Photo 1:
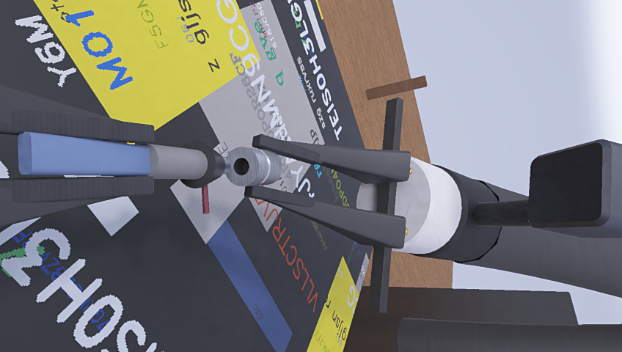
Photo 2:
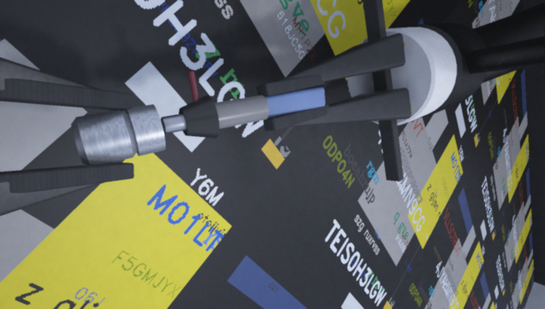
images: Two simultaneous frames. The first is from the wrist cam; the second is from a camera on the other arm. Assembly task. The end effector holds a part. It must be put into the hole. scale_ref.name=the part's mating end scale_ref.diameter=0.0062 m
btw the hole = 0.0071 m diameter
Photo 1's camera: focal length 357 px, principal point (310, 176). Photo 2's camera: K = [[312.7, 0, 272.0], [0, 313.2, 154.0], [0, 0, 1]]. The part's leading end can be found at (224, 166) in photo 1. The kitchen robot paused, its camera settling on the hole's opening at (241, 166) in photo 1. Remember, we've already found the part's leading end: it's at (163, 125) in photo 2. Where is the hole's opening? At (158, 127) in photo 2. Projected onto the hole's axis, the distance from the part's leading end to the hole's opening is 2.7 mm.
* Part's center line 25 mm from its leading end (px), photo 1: (181, 163)
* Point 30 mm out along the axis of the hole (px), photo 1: (192, 164)
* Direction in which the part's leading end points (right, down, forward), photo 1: [0.33, 0.01, 0.94]
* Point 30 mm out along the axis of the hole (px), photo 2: (238, 111)
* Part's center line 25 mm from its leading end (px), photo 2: (227, 113)
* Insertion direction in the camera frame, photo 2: [-0.85, 0.25, -0.46]
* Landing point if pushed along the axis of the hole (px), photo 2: (155, 127)
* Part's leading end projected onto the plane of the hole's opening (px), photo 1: (228, 166)
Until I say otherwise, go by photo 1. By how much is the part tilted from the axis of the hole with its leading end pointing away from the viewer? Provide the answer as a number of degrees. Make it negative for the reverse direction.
0.0
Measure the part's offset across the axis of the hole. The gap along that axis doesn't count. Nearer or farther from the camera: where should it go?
nearer
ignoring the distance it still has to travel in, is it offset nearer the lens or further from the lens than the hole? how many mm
further from the lens, 6.1 mm
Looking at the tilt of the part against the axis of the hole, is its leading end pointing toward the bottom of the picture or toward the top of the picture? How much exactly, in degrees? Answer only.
1.1° down
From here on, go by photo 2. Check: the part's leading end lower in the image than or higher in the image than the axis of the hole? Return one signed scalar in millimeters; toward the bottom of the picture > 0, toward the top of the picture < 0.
-0.3
